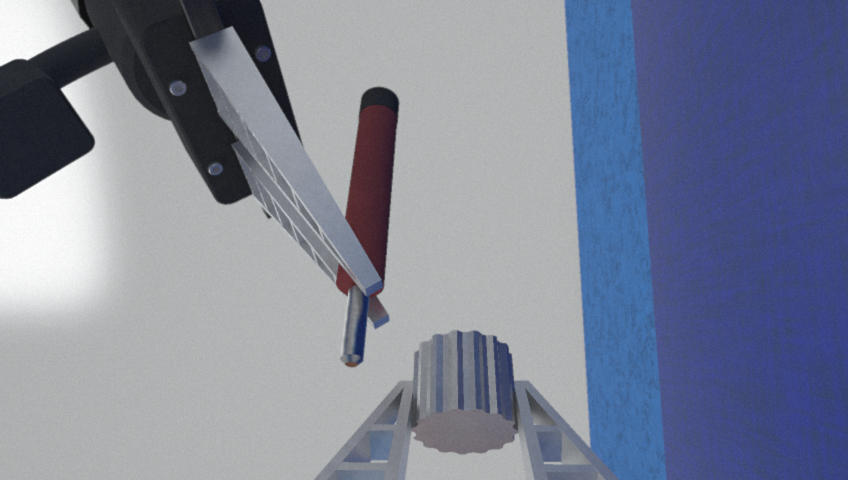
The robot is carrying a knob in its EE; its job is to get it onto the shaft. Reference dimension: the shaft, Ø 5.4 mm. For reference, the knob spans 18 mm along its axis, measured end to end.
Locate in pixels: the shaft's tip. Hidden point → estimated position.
(351, 364)
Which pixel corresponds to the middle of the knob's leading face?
(462, 356)
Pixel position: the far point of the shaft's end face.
(351, 367)
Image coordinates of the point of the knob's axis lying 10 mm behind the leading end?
(463, 398)
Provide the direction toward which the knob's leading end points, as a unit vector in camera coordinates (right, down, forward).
[0.03, -0.74, 0.67]
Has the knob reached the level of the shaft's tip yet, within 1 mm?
yes
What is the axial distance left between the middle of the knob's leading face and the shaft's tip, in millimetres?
0.8
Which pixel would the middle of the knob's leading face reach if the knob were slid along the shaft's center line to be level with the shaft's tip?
(462, 353)
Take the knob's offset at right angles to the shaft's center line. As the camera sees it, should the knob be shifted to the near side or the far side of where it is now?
the far side
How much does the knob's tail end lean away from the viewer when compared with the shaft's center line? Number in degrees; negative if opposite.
-3
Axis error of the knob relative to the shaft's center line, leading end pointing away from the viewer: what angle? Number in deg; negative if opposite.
3
